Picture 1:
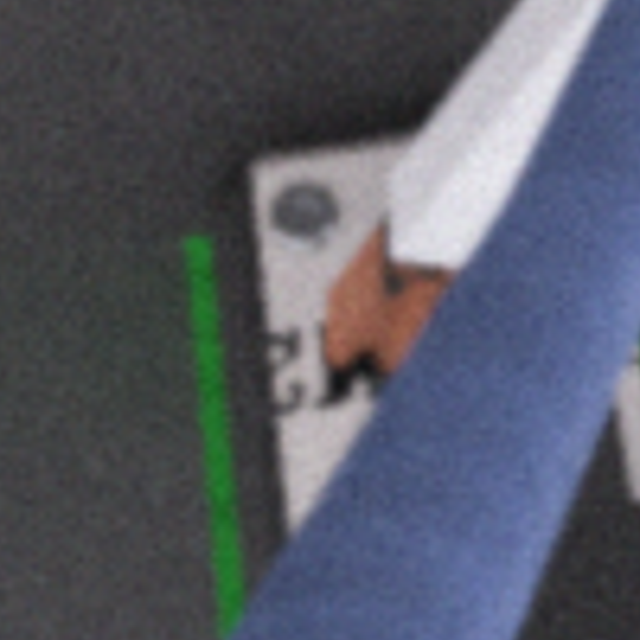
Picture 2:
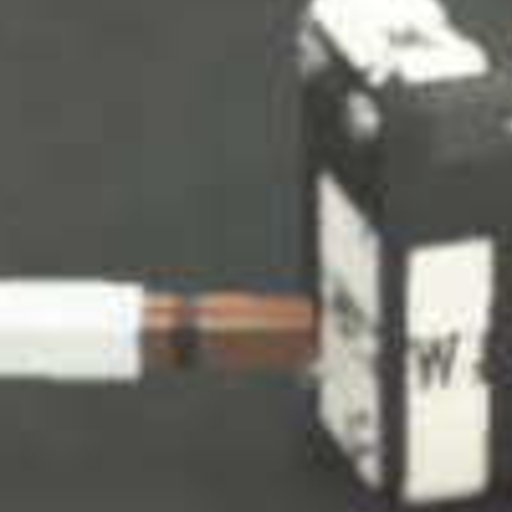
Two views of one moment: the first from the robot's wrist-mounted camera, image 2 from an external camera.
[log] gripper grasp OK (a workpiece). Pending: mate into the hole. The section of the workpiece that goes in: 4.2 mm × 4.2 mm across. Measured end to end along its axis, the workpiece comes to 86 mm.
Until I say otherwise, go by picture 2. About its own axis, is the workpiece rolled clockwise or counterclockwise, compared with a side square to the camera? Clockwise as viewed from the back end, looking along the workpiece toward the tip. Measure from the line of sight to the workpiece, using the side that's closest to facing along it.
Clockwise

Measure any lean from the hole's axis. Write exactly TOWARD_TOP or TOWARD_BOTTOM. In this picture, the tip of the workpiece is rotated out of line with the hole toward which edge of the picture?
TOWARD_BOTTOM

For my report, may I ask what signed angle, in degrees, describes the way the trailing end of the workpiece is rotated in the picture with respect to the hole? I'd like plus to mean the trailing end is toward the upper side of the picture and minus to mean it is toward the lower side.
+10°

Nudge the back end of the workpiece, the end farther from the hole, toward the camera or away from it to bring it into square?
Toward the camera

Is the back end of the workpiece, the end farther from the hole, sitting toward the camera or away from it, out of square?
Away from it
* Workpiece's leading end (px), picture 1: (361, 331)
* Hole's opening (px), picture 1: (363, 356)
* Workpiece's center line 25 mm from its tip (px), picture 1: (523, 130)
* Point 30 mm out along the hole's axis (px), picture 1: (339, 133)
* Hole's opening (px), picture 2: (356, 329)
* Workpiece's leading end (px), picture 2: (311, 335)
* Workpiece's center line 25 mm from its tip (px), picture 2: (6, 328)
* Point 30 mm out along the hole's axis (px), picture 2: (4, 383)
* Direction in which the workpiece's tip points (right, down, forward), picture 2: [1.00, 0.02, -0.03]
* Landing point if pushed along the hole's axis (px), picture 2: (356, 328)
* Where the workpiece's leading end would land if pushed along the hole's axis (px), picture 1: (364, 357)

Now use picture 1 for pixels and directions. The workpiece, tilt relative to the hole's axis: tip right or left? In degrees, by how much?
Left, 21°

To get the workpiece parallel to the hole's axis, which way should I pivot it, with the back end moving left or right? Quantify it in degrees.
Left, 21°
